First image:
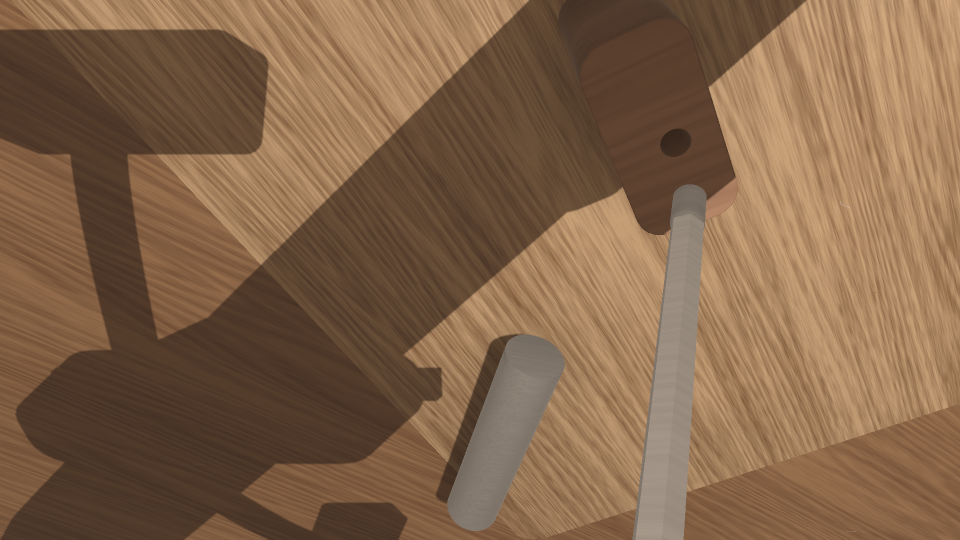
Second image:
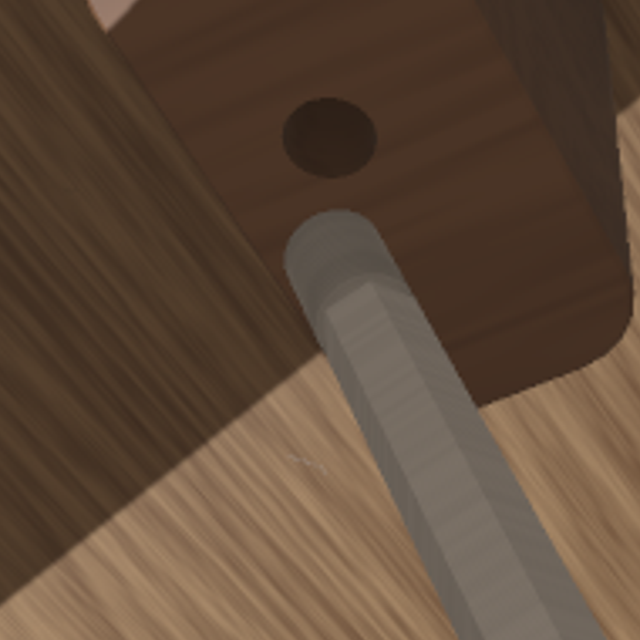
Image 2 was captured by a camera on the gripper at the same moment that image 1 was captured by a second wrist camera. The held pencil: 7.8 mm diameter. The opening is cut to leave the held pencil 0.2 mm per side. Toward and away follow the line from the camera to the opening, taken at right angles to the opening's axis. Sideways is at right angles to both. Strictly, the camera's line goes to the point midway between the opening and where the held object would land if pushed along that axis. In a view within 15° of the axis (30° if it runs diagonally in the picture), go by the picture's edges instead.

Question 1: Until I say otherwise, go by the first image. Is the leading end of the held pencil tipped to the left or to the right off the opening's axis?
Right
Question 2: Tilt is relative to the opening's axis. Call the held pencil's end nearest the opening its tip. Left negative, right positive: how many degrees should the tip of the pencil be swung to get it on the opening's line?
-17°
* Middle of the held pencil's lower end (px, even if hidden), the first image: (689, 195)
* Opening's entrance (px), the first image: (675, 142)
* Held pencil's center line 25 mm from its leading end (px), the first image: (683, 260)
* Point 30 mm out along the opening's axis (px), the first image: (707, 197)
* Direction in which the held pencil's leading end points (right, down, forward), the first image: [0.28, -0.65, 0.71]
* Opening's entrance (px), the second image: (329, 138)
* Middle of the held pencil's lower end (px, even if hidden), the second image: (330, 249)
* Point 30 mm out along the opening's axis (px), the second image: (310, 348)
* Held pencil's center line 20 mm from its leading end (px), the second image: (395, 376)
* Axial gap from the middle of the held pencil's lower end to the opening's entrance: 22.1 mm
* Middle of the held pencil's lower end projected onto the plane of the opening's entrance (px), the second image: (342, 102)
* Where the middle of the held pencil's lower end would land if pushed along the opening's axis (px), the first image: (668, 155)
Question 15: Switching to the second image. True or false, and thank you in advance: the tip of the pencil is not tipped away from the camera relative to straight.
False
